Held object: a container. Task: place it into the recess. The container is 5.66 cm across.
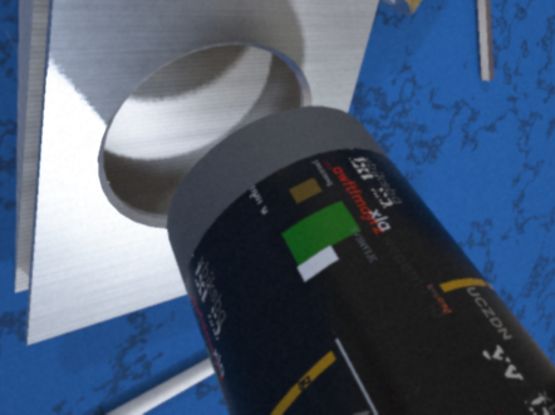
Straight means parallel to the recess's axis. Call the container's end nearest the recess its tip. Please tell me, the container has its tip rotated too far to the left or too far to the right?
Too far to the right.
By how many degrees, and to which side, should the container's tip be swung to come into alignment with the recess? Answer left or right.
6 degrees, left
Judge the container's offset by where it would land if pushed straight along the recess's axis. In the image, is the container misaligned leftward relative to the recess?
No
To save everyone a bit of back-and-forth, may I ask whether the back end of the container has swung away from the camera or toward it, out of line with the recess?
Away
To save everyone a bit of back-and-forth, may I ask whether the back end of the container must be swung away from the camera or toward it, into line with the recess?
Toward
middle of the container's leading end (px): [276, 187]
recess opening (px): [217, 139]
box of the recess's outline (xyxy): [105, 48, 306, 223]
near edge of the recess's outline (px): [165, 71]
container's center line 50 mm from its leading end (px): [368, 352]
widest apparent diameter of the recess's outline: 219 px
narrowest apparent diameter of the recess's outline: 153 px
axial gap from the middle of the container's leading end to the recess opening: 27.9 mm
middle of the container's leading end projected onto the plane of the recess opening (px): [233, 131]
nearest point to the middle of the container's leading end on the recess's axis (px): [258, 196]
